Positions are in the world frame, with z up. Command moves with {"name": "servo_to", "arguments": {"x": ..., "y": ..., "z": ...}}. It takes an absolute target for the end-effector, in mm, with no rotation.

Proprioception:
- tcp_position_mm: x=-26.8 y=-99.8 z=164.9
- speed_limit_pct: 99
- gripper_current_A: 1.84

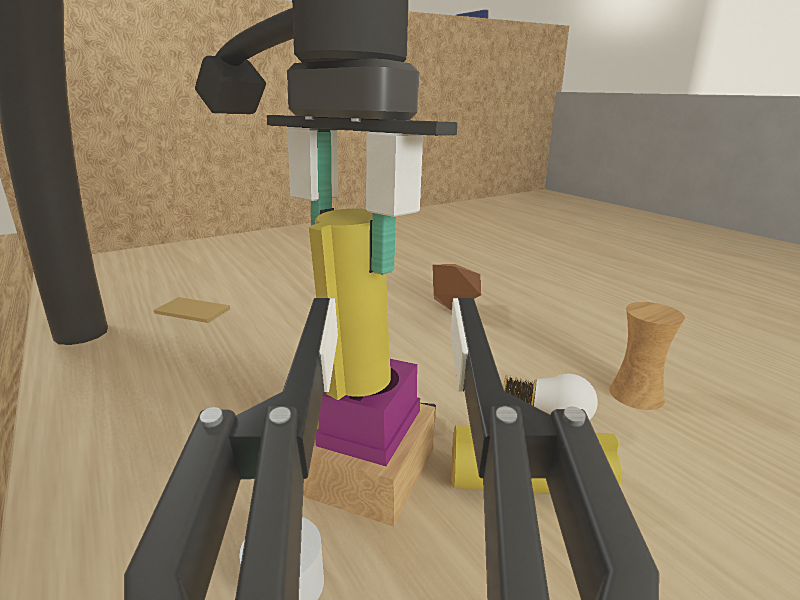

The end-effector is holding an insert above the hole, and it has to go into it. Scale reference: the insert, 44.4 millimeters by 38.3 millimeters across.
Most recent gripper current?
1.84 A
